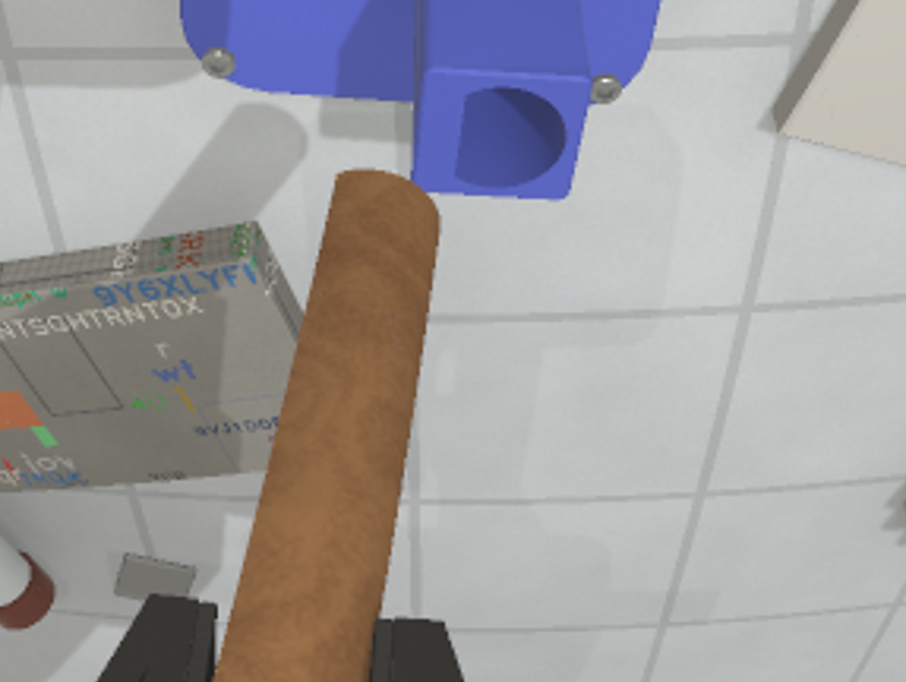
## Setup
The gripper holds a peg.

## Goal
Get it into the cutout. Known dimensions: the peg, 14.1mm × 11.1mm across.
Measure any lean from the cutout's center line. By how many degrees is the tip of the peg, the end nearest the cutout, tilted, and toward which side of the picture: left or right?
5° to the right

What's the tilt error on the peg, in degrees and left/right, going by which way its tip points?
5° right

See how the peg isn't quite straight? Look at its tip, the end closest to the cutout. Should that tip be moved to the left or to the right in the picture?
Left

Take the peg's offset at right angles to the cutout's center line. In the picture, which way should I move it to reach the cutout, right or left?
right

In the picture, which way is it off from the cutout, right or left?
left

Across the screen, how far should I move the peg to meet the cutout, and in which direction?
13.4 mm to the right
